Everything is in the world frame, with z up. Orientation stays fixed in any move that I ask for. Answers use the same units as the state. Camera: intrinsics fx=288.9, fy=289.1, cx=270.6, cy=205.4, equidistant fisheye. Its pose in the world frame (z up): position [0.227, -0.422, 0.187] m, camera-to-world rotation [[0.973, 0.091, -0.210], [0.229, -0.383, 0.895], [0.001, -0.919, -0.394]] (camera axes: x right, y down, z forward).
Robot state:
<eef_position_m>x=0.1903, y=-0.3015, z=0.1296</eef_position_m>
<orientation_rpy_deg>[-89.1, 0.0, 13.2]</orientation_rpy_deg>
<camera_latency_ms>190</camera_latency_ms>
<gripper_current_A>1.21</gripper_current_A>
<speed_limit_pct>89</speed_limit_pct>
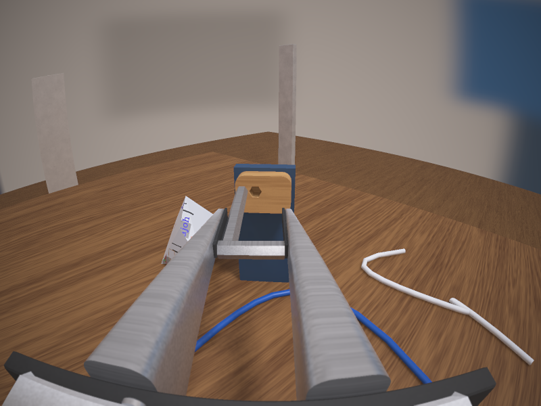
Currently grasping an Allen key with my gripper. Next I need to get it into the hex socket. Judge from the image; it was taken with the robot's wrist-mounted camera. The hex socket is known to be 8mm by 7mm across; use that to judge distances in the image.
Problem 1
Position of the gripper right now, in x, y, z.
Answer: x=0.1903, y=-0.3015, z=0.1296
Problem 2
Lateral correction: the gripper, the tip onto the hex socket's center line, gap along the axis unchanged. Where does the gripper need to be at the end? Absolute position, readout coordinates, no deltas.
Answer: x=0.1961, y=-0.3006, z=0.1232
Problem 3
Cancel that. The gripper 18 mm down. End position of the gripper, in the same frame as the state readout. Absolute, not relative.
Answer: x=0.1903, y=-0.3015, z=0.1116
